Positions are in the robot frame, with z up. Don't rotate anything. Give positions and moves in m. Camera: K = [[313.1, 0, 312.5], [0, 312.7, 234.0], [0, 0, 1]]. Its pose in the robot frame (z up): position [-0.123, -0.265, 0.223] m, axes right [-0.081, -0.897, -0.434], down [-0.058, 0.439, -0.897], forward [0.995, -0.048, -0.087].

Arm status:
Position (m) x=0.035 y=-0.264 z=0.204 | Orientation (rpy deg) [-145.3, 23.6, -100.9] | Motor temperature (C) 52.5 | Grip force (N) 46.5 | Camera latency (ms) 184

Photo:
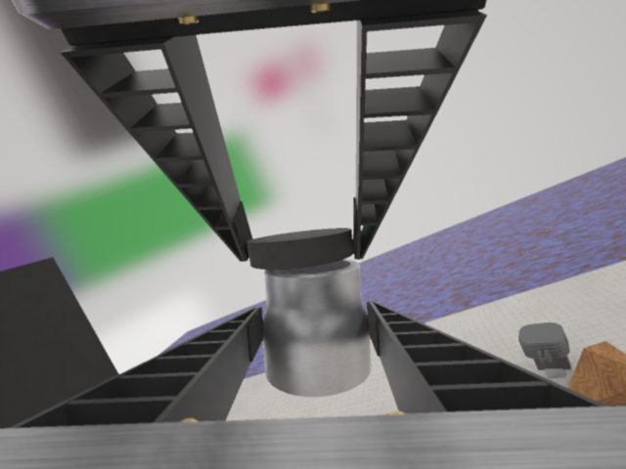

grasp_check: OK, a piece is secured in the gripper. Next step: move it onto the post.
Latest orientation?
[-145.3, 23.6, -100.9]

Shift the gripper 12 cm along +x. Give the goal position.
x=0.155 y=-0.264 z=0.204
